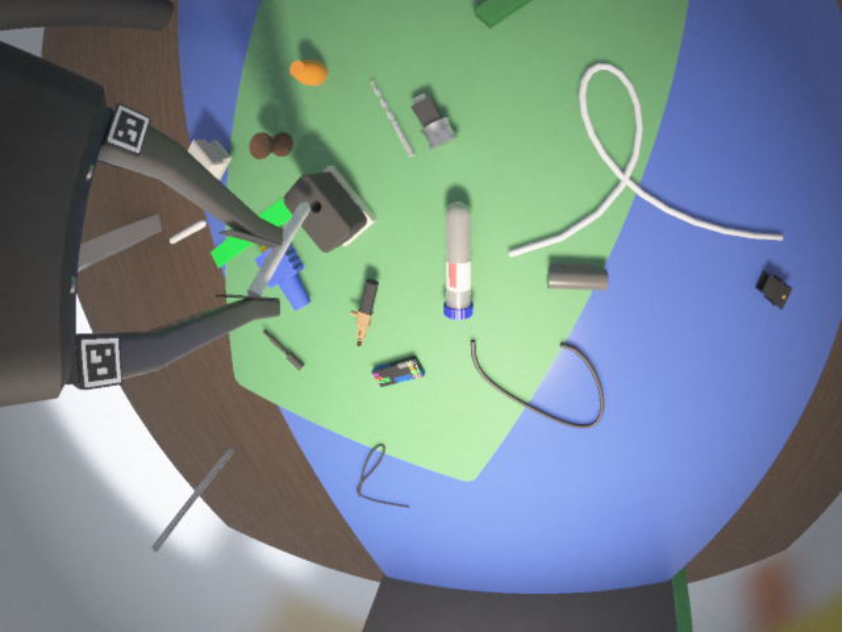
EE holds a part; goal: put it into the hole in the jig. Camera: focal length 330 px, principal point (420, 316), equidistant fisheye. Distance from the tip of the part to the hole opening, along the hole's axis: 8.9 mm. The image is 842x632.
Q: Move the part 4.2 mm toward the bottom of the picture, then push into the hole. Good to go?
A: Not yet. Tilt the part's back end 28.9° toward the top of the picture and 6.1° toward the viewer, pivoting on its tip. Then make that move, and guide it straight in.
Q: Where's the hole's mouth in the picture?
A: (315, 206)
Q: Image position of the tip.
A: (307, 203)
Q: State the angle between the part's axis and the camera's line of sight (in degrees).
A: 47.8°
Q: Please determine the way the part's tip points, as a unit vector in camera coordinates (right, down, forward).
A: [0.19, -0.83, 0.52]
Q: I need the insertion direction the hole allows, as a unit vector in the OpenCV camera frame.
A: [0.24, -0.45, 0.86]
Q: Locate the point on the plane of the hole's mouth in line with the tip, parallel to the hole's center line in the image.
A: (314, 200)
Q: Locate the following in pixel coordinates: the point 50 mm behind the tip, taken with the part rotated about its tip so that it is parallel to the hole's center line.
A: (260, 218)
